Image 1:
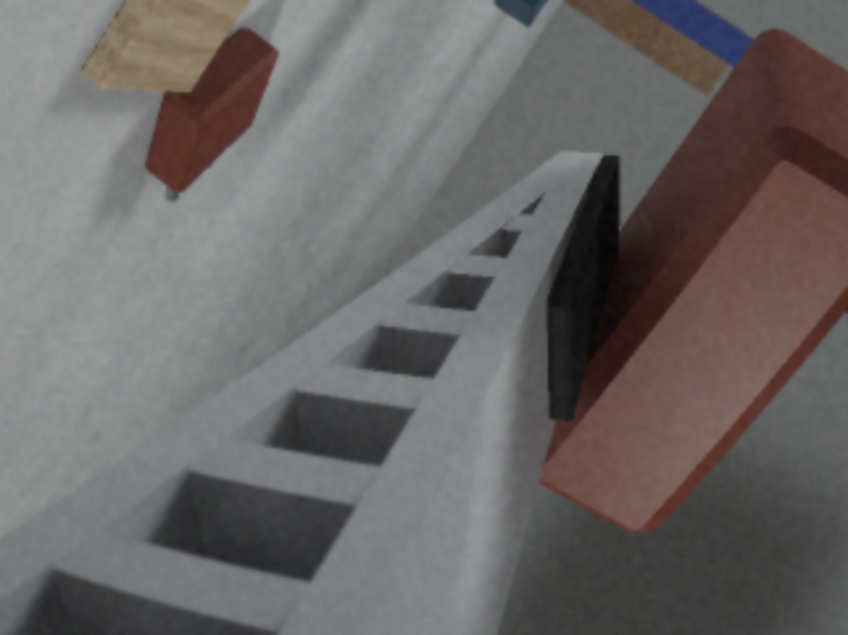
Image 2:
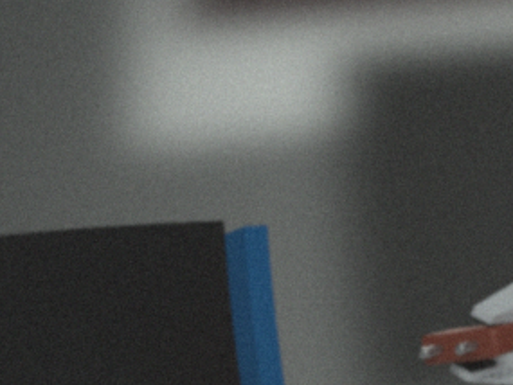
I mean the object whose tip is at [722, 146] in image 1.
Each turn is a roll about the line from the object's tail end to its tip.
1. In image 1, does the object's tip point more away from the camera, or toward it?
Away
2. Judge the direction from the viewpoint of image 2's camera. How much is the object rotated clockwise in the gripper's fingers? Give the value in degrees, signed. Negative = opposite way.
-31
